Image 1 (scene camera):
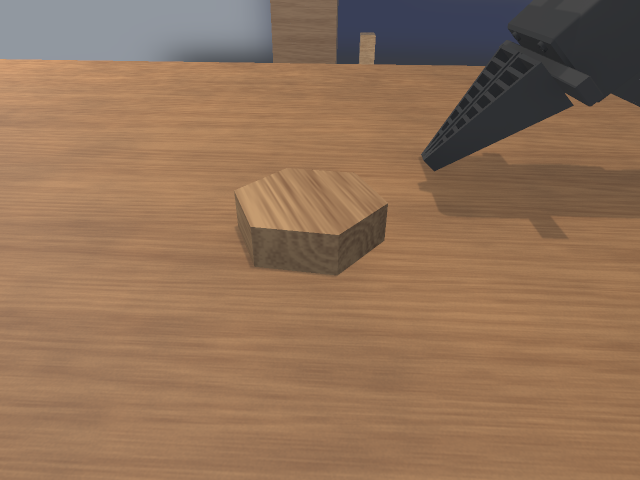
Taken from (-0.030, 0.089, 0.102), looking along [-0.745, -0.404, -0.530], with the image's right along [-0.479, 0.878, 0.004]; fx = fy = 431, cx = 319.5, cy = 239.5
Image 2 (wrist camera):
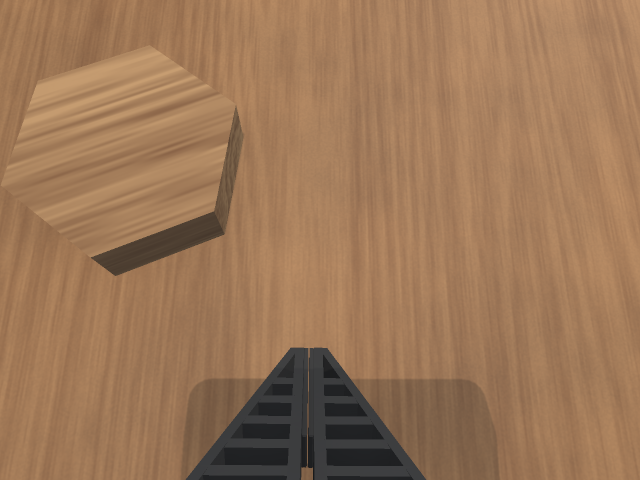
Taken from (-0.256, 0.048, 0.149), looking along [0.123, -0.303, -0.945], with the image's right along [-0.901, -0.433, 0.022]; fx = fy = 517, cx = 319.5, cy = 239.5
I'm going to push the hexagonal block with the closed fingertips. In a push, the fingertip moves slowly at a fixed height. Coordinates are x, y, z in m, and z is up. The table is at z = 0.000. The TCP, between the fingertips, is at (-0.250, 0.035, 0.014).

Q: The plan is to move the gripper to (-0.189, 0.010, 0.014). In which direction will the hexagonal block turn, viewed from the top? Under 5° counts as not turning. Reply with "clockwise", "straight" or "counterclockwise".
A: straight

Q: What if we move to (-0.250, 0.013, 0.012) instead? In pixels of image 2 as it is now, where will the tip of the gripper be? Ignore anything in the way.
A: (344, 288)

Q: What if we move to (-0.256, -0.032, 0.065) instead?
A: (484, 40)

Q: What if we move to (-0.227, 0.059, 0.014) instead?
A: (182, 407)

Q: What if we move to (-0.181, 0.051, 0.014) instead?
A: (46, 300)
